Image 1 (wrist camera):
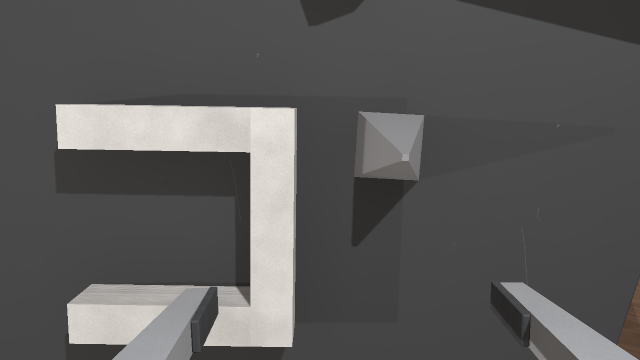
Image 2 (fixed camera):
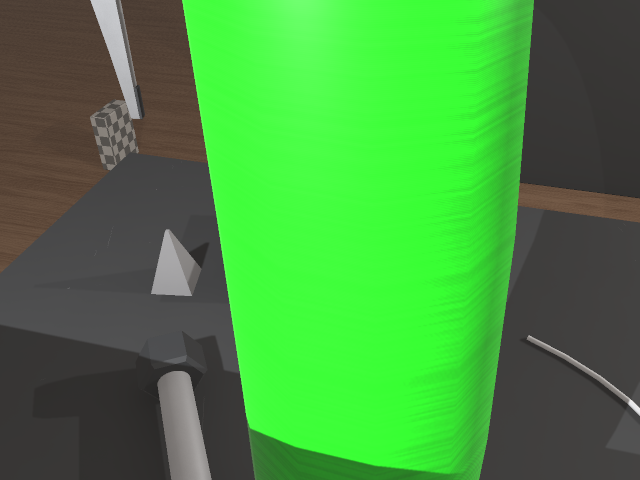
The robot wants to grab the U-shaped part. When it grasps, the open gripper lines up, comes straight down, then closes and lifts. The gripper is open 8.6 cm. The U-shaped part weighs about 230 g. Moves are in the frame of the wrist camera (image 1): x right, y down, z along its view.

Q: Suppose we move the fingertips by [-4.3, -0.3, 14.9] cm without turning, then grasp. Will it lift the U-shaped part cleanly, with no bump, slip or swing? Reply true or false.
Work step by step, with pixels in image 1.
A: Open fingertips: [193, 238] and [337, 236]
Their height above the table: 0.8 cm
Way in: clear.
The fingers overlap it by 2.4 cm from their tips.
Width at the pads: 2.3 cm
Once gripped, the pads press on it head-on.
Weight: about 230 g
Center of mass: [208, 223], 4.0 cm horizontally from the middle of where it's gripped
The pads can hold that.
Answer: true
